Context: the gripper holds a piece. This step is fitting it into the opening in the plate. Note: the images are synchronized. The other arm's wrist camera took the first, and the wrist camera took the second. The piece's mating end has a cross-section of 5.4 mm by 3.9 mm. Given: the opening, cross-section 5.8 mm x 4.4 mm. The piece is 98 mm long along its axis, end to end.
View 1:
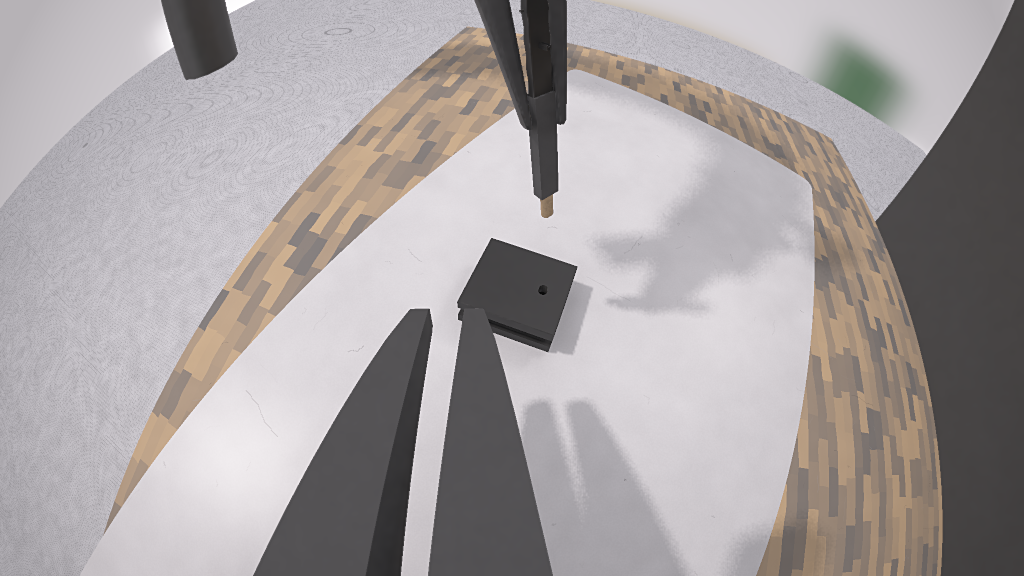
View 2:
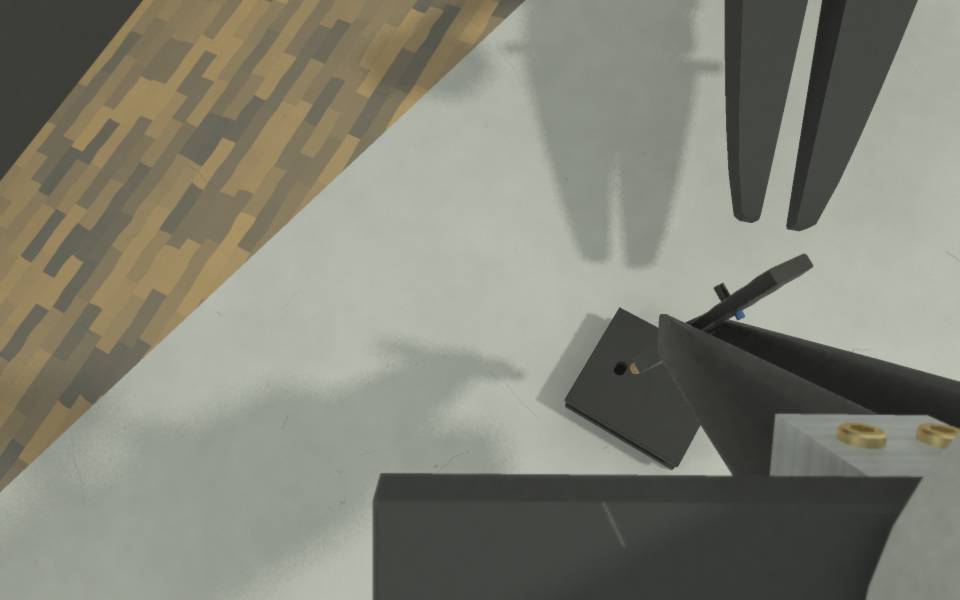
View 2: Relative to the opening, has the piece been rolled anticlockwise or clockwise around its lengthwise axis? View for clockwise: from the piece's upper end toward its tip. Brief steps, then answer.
Across its tip, its midline runs from (635, 361) to (640, 372)
Matched to the opening, that would run from (632, 364) to (643, 370)
So it's rolled about 33° clockwise
Answer: clockwise

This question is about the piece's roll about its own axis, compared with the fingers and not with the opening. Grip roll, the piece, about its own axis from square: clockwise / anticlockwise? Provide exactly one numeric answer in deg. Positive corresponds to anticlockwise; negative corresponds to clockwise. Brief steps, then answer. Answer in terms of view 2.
Across its tip, its midline runs from (635, 361) to (640, 372)
Square in the fingers, that would run from (637, 361) to (638, 373)
So it's rolled about 25° anticlockwise
Answer: +25

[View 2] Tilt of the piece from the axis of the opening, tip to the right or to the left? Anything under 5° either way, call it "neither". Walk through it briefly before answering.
Tip at (637, 367)
50 mm back along its center line: (693, 331)
If it were straight, that would be at (657, 319)
The difference has a component of 35.4 px to the right
At about 4.2 px/mm, that's 35.4 / 4.2 = 8.4 mm
Its upper end leans asin(8.4 / 50) = 10° that way, so its tip points to the left
Answer: left

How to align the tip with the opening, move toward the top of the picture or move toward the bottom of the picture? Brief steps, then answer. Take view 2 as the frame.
Tip at (637, 367), opening at (620, 368)
Gap along the axis ≈ 41.8 mm
Pushed straight in, it lands at (627, 393)
Its miss has a component of 24.9 px toward the bottom of the picture
Scale that way ≈ 2.59 px/mm
Offset = 24.9 / 2.59 = 9.6 mm
Answer: up

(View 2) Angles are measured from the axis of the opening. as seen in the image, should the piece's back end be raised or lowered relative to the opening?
it should be raised.
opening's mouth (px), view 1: (543, 289)
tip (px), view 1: (547, 214)
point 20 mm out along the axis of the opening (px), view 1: (549, 264)
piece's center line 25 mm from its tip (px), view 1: (544, 165)
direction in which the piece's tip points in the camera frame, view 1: [0.09, 0.58, 0.81]
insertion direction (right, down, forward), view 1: [-0.08, 0.57, 0.82]
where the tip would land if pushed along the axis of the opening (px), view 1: (534, 274)

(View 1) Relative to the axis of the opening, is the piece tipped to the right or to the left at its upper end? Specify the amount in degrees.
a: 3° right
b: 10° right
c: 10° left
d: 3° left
c

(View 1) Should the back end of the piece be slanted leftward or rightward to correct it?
It should be slanted rightward.
